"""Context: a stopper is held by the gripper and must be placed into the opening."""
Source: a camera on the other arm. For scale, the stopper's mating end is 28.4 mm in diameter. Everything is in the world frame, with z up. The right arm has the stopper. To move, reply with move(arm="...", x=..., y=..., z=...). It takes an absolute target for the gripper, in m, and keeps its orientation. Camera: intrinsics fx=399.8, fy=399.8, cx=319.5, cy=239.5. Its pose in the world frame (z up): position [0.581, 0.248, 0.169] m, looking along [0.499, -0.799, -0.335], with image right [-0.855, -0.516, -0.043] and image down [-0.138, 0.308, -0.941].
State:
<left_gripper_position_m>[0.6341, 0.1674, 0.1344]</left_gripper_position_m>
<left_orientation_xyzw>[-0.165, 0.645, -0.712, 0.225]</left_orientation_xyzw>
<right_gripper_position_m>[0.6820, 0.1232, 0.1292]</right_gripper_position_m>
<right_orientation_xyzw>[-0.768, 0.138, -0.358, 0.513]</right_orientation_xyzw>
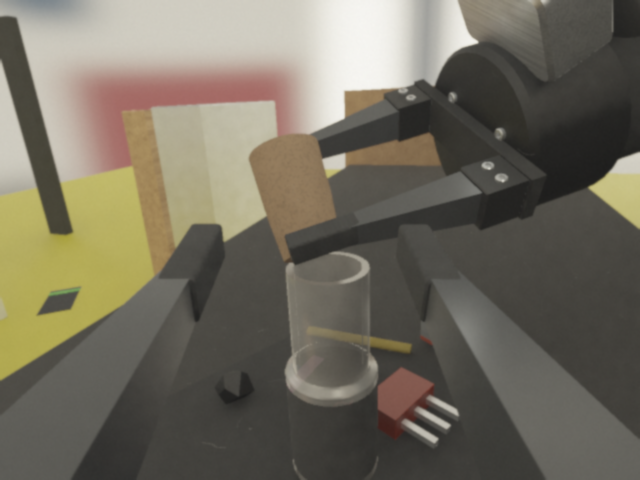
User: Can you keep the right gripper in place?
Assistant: move(arm="right", x=0.6820, y=0.1232, z=0.1292)
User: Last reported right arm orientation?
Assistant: [-0.768, 0.138, -0.358, 0.513]
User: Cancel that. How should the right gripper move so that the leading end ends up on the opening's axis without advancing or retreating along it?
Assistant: move(arm="right", x=0.6786, y=0.1182, z=0.1292)
